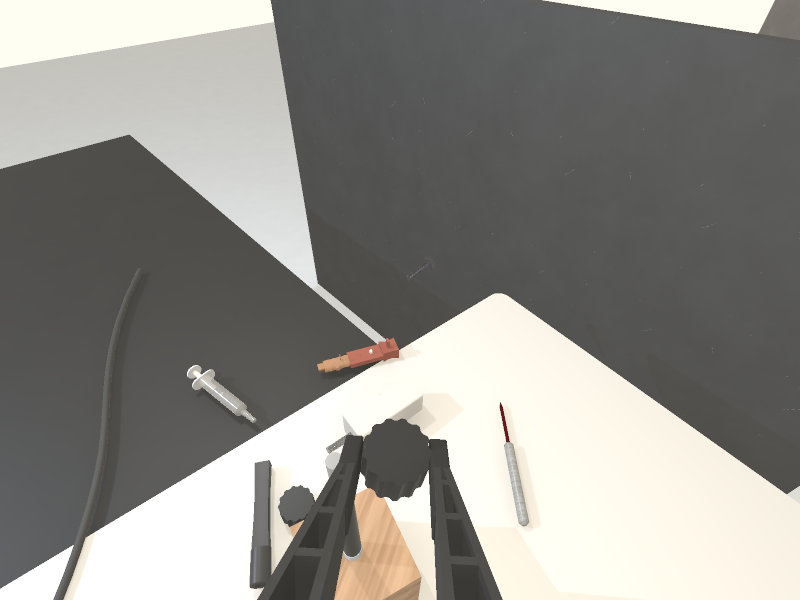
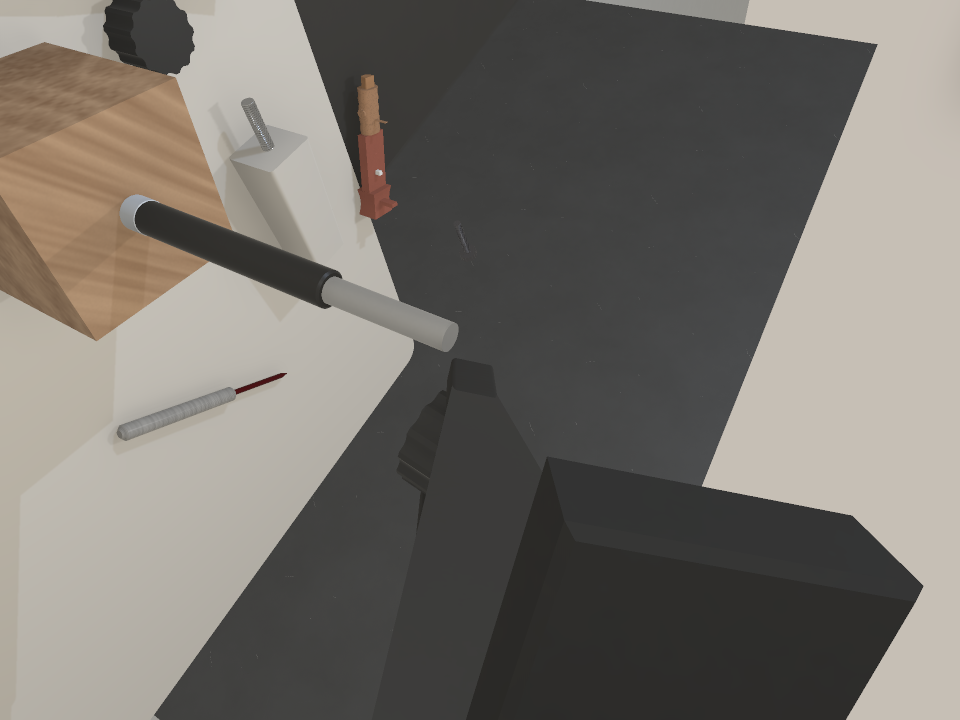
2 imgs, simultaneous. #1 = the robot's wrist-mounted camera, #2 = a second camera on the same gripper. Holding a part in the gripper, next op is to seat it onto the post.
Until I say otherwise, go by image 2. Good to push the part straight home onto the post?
Not yet. Tilt the part's tail end 7° toward the top of the picture, pivoting on its leading end. Shift the part 22 mm toward the top of the picture and 8 mm toward the viewer. Then slide it straight on.
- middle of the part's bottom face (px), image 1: (393, 466)
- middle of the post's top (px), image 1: (334, 460)
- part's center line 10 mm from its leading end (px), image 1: (396, 455)
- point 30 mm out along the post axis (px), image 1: (325, 420)
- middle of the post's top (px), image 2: (450, 337)
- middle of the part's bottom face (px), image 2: (431, 432)
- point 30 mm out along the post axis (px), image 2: (567, 384)
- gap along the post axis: 2 mm
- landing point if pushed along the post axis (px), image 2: (425, 429)
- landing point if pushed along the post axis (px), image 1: (393, 468)
